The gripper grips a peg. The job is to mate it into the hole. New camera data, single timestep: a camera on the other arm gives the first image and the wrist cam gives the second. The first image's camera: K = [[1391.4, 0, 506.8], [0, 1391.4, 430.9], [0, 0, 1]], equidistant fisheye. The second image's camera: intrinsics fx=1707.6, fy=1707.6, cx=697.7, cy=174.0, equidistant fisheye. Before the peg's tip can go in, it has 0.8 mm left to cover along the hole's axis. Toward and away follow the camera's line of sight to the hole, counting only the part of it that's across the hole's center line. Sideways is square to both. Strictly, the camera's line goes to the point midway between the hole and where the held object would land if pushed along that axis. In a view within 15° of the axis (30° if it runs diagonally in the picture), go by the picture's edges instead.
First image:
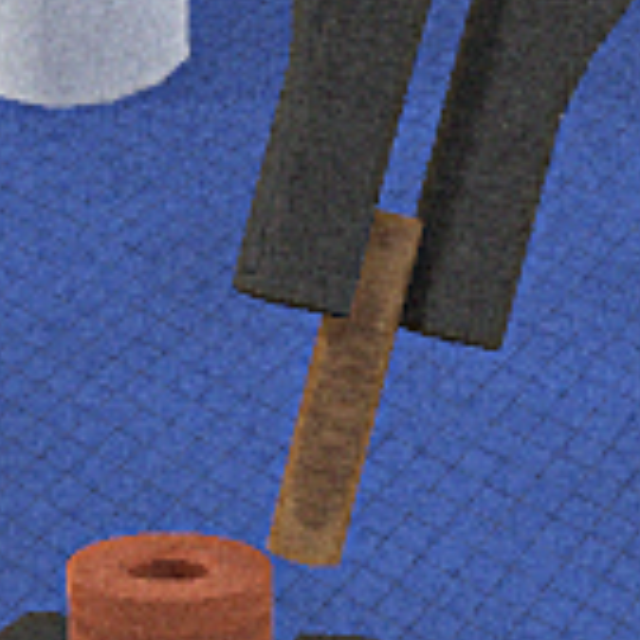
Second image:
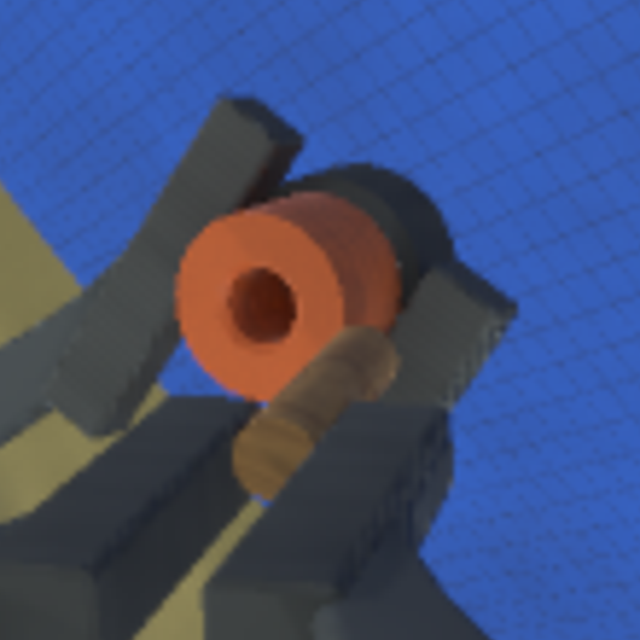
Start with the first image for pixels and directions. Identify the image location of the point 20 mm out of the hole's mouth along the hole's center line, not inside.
(170, 324)
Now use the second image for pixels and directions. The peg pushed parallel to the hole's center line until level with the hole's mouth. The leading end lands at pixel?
(366, 357)
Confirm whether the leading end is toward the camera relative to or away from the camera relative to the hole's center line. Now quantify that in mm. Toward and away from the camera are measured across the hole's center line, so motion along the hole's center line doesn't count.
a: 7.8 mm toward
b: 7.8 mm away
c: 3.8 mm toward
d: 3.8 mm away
a
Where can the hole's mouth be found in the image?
(258, 307)
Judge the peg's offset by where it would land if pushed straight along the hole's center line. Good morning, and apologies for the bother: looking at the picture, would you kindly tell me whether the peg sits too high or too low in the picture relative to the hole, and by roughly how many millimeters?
Too low, by 8.0 mm
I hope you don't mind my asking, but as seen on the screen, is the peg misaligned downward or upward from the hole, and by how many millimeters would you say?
Downward, 8.0 mm
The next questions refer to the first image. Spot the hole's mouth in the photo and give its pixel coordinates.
(169, 564)
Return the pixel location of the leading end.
(303, 555)
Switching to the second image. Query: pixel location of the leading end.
(362, 359)
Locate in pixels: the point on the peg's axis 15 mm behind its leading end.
(321, 406)
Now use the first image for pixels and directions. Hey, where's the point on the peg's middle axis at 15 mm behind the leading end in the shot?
(345, 380)
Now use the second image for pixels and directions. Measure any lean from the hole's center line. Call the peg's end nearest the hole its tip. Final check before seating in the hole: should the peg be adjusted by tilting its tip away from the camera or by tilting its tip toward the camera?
It should be adjusted by tilting its tip 11° toward the camera.
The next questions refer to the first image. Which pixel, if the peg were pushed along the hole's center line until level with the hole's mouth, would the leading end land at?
(303, 564)
